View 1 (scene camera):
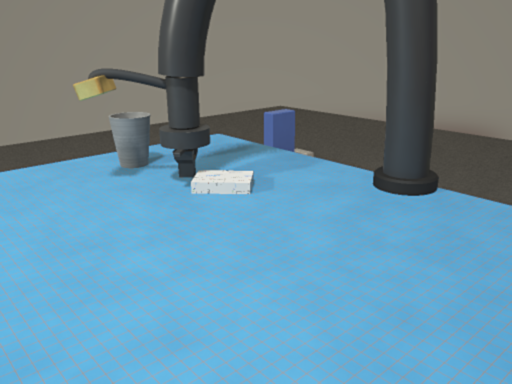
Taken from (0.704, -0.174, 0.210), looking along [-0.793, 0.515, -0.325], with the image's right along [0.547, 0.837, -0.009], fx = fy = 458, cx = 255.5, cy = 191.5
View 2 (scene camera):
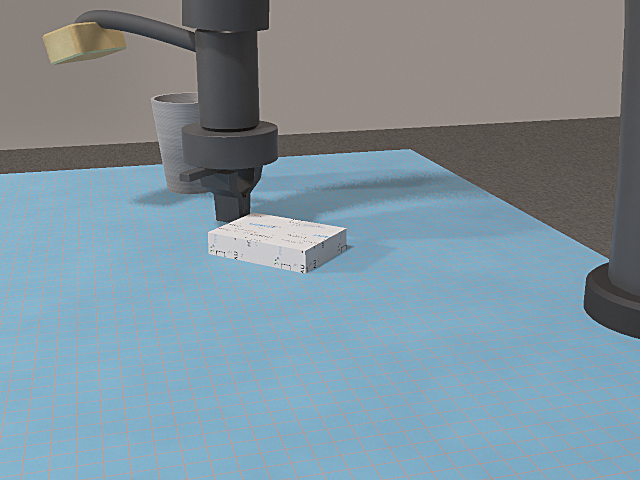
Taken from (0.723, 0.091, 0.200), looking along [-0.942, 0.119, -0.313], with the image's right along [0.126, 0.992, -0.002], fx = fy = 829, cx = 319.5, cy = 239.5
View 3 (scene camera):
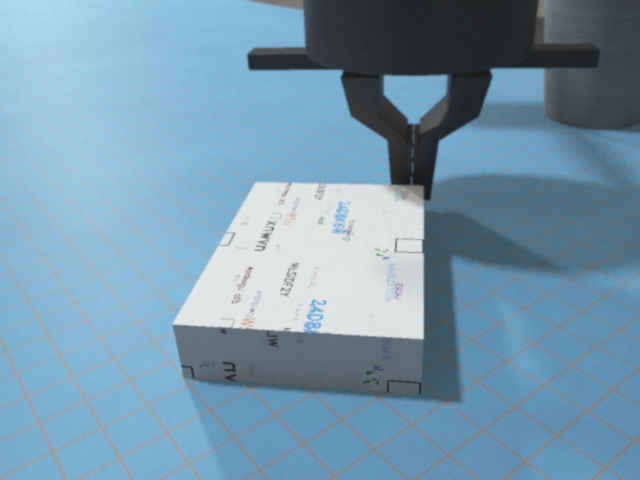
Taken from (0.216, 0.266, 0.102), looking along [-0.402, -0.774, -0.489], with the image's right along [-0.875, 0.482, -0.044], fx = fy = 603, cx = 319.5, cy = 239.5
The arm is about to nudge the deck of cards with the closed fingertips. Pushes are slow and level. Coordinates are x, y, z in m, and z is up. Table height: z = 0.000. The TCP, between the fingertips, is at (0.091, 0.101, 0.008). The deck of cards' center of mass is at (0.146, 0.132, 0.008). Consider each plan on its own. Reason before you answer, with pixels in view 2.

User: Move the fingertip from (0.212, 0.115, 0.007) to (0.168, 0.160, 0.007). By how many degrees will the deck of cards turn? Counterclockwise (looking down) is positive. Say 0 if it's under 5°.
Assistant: Center of mass: (277, 241)
Path: (259, 274) to (319, 250)
Looking along the push, its line passes 0.035 m right of the center of mass.
Pushing on the right turns it counterclockwise.
Answer: 35

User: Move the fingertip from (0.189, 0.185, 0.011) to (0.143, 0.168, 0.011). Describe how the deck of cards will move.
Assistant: Center of mass: (277, 241)
Path: (358, 252) to (325, 233)
Looking along the push, its line passes 0.035 m right of the center of mass.
Pushing on the right turns it counterclockwise.
Answer: It slides, and turns counterclockwise by about 25° (seen from above).

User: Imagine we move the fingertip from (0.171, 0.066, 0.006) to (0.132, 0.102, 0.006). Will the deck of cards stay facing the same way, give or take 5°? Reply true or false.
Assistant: Center of mass: (277, 241)
Path: (186, 258) to (235, 239)
Looking along the push, its line passes 0.032 m left of the center of mass.
Pushing on the left turns it clockwise.
Answer: false

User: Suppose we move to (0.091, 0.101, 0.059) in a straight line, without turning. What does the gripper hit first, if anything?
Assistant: Path of the gripper's tip: (233, 220) to (230, 158)
Height above the table: 0.008 m to 0.059 m
Nothing is in the way.
Answer: Nothing

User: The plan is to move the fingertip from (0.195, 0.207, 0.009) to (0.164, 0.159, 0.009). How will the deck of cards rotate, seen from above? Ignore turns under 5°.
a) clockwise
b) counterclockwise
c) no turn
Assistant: Center of mass: (277, 241)
Path: (391, 257) to (316, 245)
The line of the push goes through the center of mass.
That leaves almost no lever to turn it.
Answer: c

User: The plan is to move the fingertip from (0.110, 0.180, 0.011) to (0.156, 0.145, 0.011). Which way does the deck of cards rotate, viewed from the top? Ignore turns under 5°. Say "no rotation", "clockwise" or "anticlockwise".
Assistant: Center of mass: (277, 241)
Path: (335, 220) to (296, 241)
Looking along the push, its line passes 0.016 m left of the center of mass.
Pushing on the left turns it clockwise.
Answer: clockwise
